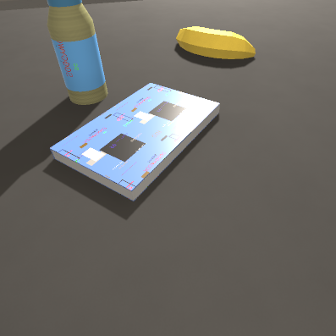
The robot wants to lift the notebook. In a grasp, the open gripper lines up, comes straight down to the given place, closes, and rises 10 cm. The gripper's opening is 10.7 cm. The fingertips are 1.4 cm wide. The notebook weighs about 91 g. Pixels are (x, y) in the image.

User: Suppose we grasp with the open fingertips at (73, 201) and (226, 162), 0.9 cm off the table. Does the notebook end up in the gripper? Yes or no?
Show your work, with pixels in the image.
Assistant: Way in: clear.
The fingers overlap it by 0.2 cm from their tips.
They meet a corner or a slope.
That's too steep for friction to hold.
Answer: No
